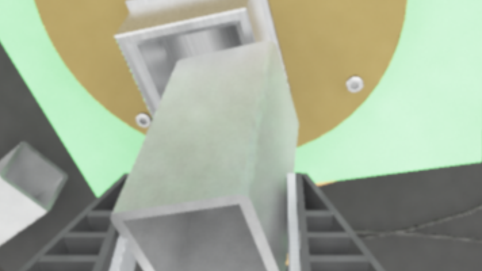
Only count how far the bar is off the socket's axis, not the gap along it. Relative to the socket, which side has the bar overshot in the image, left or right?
Right
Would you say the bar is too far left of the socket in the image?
No
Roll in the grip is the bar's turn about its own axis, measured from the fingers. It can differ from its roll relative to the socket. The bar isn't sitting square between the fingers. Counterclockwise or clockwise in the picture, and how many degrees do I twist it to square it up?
Clockwise, 15.6°
